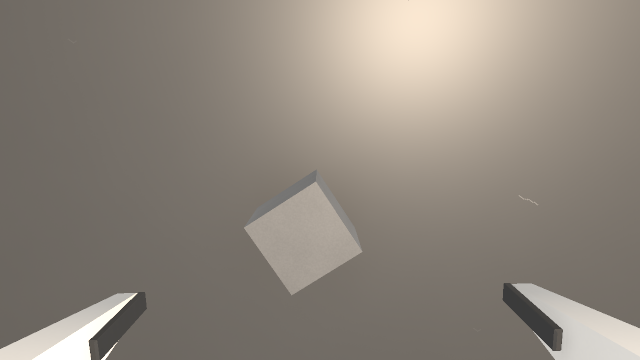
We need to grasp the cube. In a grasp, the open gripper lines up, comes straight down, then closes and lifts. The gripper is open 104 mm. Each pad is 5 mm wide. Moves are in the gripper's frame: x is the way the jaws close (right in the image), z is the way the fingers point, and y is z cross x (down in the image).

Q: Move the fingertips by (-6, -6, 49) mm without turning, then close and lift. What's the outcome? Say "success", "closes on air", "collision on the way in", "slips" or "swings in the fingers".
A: success
